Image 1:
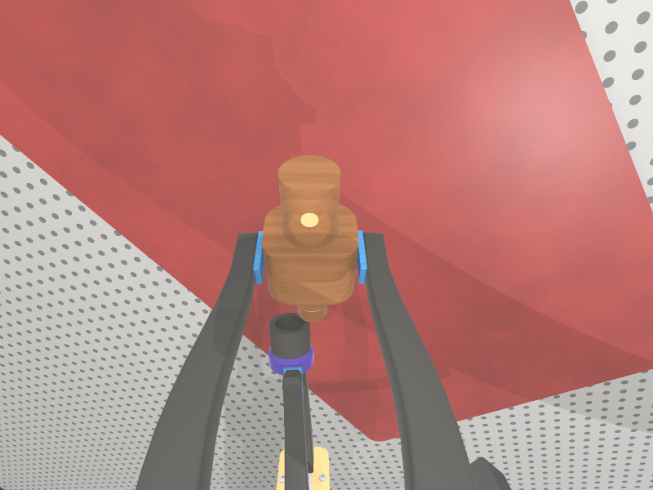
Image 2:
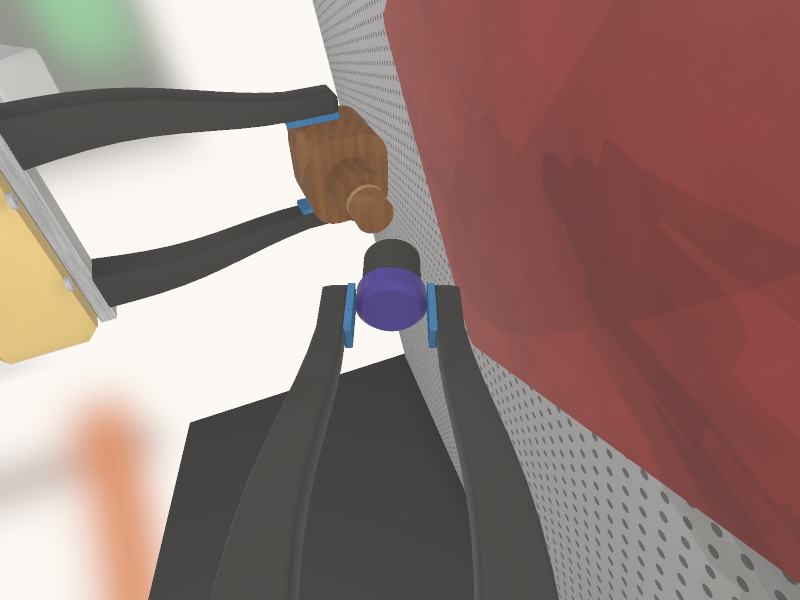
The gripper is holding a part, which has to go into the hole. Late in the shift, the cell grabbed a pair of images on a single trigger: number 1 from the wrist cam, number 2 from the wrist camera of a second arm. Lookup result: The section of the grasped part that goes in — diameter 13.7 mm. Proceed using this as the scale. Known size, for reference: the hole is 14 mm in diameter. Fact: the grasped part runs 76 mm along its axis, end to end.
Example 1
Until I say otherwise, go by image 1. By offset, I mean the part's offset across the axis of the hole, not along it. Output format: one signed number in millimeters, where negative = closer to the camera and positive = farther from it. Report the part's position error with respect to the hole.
-6.1
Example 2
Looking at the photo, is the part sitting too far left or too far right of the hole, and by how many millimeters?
Too far right, 10.9 mm
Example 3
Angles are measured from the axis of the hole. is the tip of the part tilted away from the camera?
yes
